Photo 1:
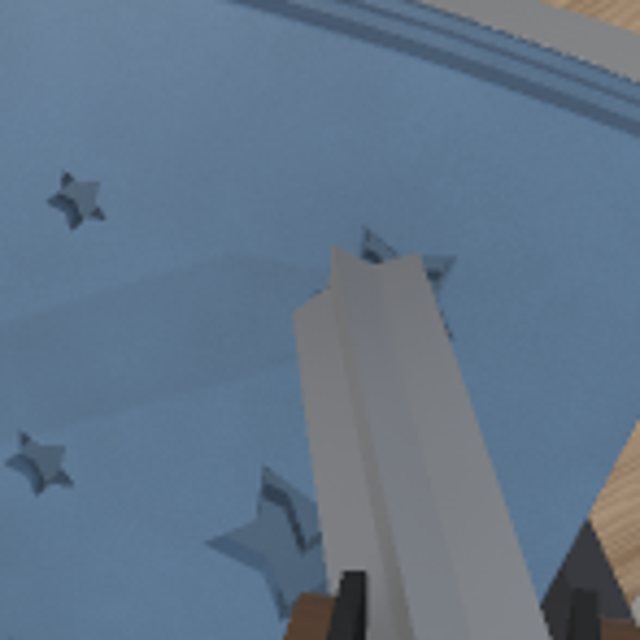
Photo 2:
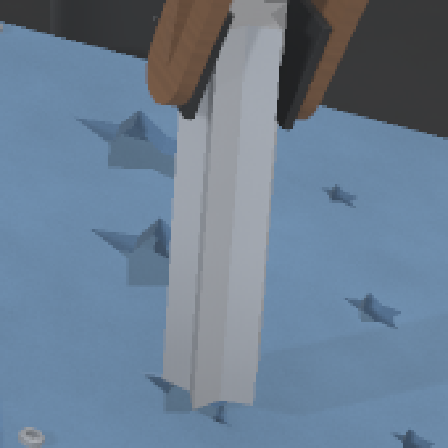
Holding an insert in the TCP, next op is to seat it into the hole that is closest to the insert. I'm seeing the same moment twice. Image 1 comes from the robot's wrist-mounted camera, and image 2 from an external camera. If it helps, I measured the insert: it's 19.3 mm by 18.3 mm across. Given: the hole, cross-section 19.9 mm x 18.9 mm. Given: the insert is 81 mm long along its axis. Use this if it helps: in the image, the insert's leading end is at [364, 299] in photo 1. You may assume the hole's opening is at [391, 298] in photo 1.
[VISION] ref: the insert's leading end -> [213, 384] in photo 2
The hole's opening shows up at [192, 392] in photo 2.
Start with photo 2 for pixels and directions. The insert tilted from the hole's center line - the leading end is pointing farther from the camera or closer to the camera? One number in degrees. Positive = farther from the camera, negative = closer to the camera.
4.9
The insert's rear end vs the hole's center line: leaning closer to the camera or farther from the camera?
closer
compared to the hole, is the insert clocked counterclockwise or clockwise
counterclockwise
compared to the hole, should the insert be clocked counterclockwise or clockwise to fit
clockwise
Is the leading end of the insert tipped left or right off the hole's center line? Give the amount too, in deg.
15.4° right
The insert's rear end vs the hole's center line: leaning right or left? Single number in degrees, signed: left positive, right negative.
15.4
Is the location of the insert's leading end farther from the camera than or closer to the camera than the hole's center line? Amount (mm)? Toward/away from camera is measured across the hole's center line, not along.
1.2 mm farther
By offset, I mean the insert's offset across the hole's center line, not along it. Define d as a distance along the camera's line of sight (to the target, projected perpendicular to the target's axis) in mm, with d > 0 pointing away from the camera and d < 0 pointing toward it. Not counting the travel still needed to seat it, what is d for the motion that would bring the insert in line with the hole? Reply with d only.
-1.2
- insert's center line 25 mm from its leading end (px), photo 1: [389, 404]
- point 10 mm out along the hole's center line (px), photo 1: [381, 329]
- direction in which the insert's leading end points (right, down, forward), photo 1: [-0.18, -0.67, 0.72]
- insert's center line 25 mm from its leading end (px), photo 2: [221, 275]
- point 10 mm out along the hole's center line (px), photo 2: [209, 351]
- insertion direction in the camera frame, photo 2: [-0.35, 0.84, 0.42]
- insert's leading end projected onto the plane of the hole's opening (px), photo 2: [208, 396]
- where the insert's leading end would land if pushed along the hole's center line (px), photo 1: [367, 291]
